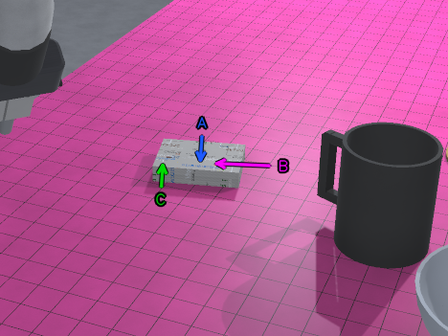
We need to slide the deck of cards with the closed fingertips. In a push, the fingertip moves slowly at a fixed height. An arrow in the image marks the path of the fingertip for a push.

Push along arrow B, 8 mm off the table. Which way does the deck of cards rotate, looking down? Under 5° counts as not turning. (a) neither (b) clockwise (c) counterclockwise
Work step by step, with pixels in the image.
The push goes from (269, 165) to (216, 163).
In the image, it goes mostly left.
The center of mass is at (200, 162).
The push's line passes through the center of mass.
Pushing left, through the center of mass, slides it with almost no turn.
Answer: a
